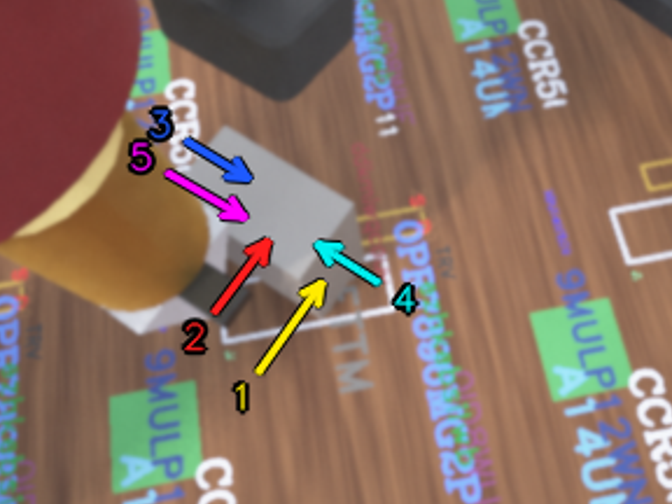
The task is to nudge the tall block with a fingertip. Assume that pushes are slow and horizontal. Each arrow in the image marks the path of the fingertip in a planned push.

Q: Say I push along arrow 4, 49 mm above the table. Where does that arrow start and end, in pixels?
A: From (377, 282) to (318, 245)

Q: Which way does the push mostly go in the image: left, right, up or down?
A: left

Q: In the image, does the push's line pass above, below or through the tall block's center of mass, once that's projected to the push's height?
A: Through it

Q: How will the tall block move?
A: It slides along with almost no turn.
